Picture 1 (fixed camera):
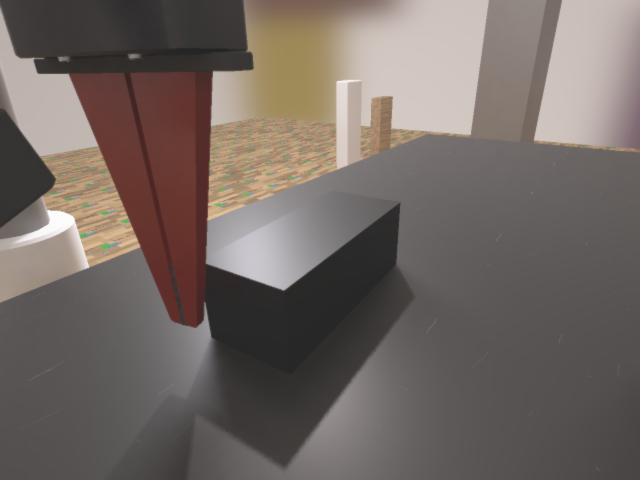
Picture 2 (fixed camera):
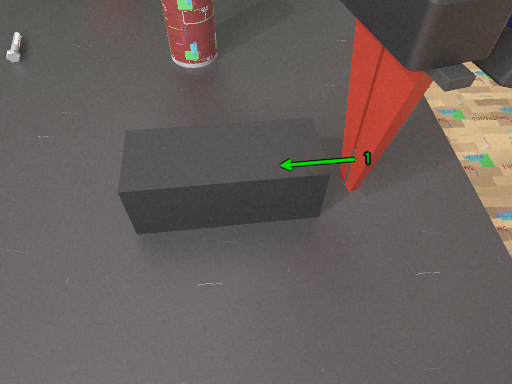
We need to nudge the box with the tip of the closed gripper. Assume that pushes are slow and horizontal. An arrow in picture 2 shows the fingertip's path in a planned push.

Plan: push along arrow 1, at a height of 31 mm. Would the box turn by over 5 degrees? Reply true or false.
false
